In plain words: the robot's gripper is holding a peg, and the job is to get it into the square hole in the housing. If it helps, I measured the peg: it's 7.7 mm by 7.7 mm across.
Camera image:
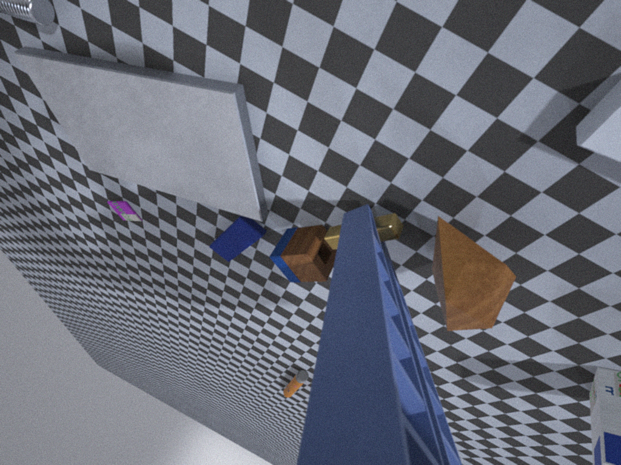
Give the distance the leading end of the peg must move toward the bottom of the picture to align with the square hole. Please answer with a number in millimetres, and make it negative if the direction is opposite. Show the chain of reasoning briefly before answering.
Tip at (331, 238), square hole at (325, 252)
Gap along the axis ≈ 10.1 mm
Pushed straight in, it lands at (313, 240)
Its miss has a component of 13.7 px toward the top of the picture
Scale that way ≈ 2.14 px/mm
Offset = 13.7 / 2.14 = 6.4 mm
=> +6.4

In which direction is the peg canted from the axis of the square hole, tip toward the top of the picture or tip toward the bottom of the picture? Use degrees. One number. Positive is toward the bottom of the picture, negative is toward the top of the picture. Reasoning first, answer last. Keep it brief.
Tip at (331, 238)
30 mm back along its center line: (389, 227)
If it were straight, that would be at (392, 232)
The difference has a component of 5.1 px toward the top of the picture
At about 2.57 px/mm, that's 5.1 / 2.57 = 2.0 mm
Its tail end leans asin(2.0 / 30) = 4° that way, so its tip points toward the bottom of the picture
=> +4

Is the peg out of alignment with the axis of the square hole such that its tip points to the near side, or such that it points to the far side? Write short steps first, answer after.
Tip at (331, 238)
30 mm back along its center line: (389, 227)
If it were straight, that would be at (392, 232)
The difference has a component of 2.2 px to the near side
At about 1.19 px/mm, that's 2.2 / 1.19 = 1.8 mm
Its tail end leans asin(1.8 / 30) = 3° that way, so its tip points to the far side
=> Far side

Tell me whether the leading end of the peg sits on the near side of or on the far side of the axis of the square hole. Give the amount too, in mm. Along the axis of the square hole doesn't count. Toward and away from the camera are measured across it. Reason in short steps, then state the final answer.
Tip at (331, 238), square hole at (325, 252)
Gap along the axis ≈ 10.1 mm
Pushed straight in, it lands at (313, 240)
Its miss has a component of 10.6 px to the near side
Scale that way ≈ 1.32 px/mm
Offset = 10.6 / 1.32 = 8.0 mm
=> 8.0 mm to the near side
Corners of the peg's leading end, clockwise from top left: (329, 227), (337, 238), (332, 248), (324, 238)
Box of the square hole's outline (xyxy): [317, 240, 332, 264]
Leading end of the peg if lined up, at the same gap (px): (342, 251)
